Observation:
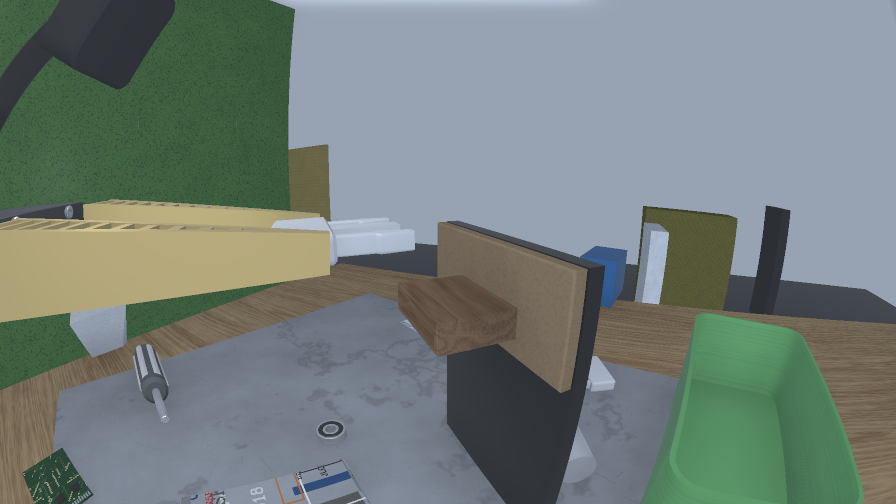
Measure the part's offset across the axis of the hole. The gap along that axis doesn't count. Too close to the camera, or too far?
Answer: Too close.
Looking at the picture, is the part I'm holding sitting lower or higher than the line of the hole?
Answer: higher
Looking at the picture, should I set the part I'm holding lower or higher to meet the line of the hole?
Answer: lower
